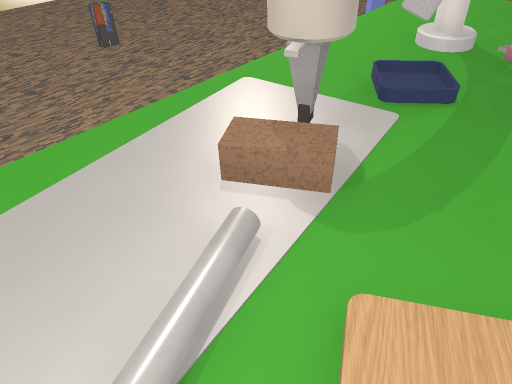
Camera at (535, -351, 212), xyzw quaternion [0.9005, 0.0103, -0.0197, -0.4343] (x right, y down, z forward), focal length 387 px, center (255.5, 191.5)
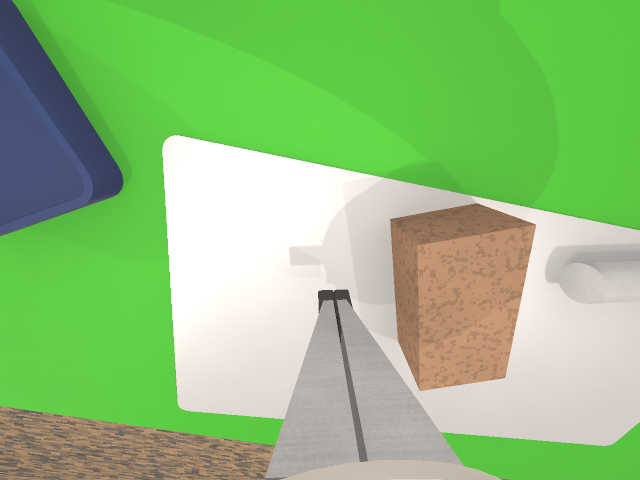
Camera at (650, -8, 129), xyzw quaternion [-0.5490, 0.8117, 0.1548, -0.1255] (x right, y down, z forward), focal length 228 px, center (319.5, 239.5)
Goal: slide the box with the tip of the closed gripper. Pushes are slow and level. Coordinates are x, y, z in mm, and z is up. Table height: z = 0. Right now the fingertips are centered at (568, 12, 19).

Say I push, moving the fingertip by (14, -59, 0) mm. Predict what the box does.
It slides, and turns clockwise by about 20° (seen from above).
